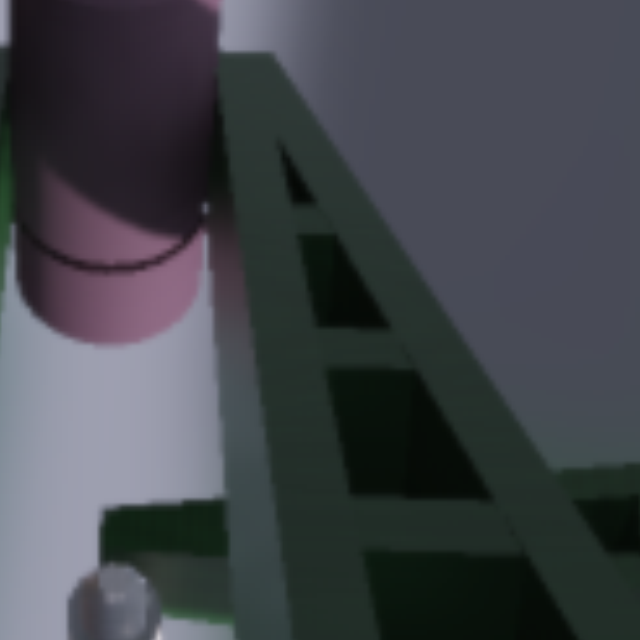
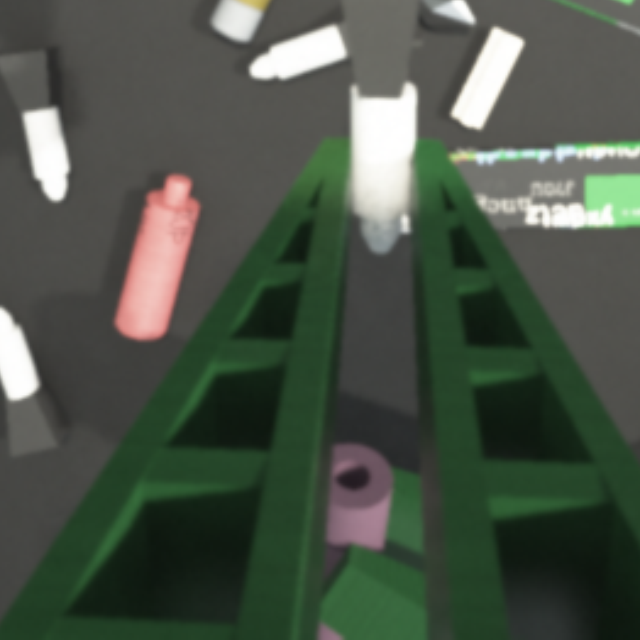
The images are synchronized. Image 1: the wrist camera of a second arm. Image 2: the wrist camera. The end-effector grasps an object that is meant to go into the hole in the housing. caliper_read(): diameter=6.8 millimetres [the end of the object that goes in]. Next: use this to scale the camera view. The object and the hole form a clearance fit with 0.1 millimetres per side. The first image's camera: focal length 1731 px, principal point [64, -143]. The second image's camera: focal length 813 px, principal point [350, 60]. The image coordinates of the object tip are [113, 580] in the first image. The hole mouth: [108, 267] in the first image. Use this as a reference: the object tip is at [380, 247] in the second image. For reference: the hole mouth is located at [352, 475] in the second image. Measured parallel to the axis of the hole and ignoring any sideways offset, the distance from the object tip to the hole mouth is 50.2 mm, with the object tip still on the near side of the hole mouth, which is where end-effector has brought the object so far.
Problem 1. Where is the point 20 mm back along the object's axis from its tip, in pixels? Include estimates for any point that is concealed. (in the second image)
[382, 139]
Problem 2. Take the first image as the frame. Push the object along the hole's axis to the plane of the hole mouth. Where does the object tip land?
[124, 265]
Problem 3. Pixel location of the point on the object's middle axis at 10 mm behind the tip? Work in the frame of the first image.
[113, 621]
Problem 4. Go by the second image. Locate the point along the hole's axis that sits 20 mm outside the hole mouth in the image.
[363, 389]
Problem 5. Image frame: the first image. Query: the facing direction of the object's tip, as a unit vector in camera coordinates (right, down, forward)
[-0.02, -0.72, -0.69]
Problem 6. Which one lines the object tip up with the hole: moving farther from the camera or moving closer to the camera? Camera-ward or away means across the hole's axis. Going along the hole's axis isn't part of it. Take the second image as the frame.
farther
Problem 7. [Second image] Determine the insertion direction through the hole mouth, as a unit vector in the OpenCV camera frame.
[-0.10, 0.94, 0.31]
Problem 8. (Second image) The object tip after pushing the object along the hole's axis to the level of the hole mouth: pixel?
[350, 480]
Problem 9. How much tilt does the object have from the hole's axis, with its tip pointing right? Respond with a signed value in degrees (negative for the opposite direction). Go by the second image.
+5
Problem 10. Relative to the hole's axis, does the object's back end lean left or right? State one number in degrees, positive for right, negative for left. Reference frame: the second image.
-5
